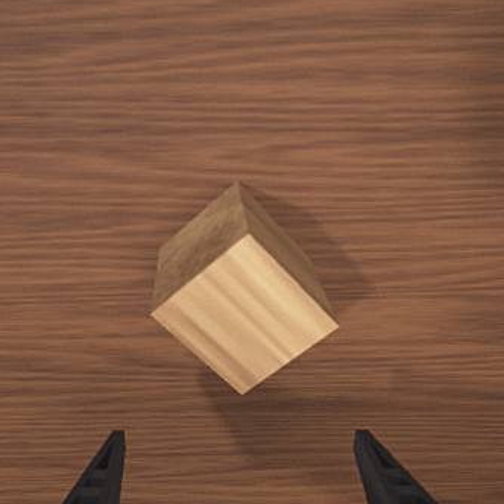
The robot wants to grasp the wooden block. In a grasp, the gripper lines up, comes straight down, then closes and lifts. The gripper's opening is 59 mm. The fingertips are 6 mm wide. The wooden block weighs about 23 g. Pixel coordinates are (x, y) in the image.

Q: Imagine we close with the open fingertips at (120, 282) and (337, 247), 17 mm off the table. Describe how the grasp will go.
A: It's held firmly, and lifts cleanly.
